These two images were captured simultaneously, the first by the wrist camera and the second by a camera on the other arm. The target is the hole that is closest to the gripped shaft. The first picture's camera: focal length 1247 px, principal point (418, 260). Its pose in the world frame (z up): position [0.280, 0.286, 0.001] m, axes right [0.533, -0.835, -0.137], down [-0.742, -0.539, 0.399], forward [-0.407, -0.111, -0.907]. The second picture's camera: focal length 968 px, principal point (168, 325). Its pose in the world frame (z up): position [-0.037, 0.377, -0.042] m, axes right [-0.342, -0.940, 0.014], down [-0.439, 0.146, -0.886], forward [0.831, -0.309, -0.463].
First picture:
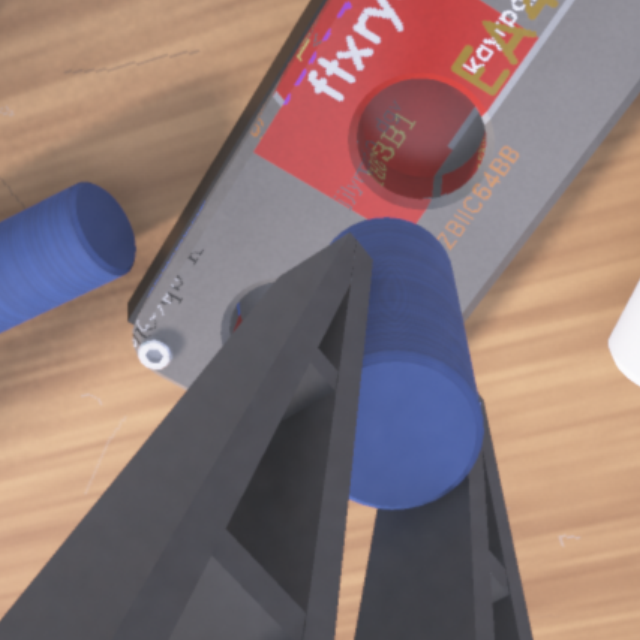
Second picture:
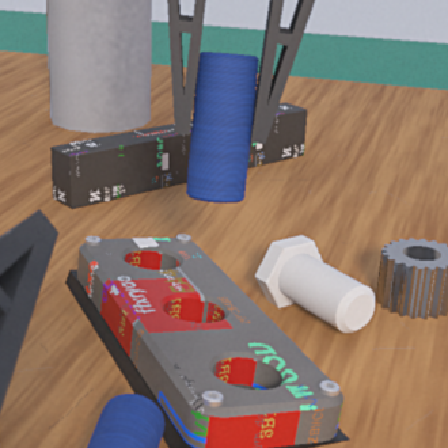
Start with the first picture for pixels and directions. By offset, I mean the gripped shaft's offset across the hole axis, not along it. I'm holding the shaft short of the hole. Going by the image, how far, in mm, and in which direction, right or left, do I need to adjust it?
2.3 mm, right
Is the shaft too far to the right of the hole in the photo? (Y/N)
N
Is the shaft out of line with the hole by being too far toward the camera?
No
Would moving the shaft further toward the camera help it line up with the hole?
Yes
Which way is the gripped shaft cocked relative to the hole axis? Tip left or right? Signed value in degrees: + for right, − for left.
-5
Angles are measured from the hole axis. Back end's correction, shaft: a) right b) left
b
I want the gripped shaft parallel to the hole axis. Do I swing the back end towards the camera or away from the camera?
Away
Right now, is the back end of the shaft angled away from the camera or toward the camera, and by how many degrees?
Toward the camera, 7 degrees
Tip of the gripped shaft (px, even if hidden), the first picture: (385, 279)
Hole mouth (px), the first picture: (421, 143)
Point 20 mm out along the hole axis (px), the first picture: (414, 196)
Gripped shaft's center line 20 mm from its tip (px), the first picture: (389, 344)
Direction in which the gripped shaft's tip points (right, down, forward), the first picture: [-0.05, -0.35, 0.94]
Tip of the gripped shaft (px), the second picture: (215, 198)
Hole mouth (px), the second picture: (194, 307)
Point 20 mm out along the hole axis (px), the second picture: (203, 248)
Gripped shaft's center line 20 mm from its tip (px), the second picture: (221, 129)
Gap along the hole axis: 37.7 mm
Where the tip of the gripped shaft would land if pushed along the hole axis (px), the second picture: (198, 313)
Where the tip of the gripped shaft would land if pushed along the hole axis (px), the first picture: (402, 164)
